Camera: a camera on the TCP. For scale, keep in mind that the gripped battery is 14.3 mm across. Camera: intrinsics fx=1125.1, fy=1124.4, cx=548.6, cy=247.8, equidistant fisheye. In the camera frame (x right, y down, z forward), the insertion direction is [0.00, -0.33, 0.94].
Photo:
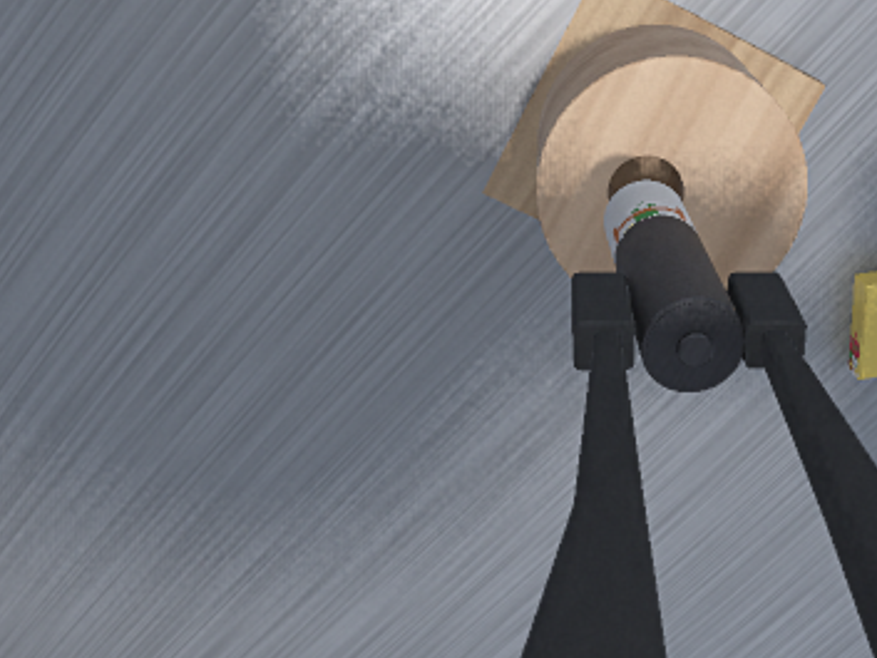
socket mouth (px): (646, 192)
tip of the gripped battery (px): (644, 218)
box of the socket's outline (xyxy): [607, 155, 684, 228]
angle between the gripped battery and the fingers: 4 degrees
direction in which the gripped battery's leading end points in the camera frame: [-0.05, -0.36, 0.93]
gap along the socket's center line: 21.3 mm
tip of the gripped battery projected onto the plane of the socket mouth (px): (635, 184)

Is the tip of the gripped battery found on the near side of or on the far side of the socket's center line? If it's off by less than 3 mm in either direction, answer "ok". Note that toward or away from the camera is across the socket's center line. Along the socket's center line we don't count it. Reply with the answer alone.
ok

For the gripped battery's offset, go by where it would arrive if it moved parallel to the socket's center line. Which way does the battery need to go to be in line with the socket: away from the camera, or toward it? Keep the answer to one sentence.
It needs to go away from the camera.

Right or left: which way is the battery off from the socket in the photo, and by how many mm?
Left, 1.5 mm

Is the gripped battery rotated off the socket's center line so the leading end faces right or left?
left

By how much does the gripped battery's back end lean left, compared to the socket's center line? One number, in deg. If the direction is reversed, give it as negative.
-2

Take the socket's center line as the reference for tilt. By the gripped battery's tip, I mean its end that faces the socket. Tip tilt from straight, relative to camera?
3° toward the camera.

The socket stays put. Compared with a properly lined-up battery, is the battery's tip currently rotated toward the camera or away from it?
The tip is rotated 3° toward the camera.
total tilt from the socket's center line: 4 degrees
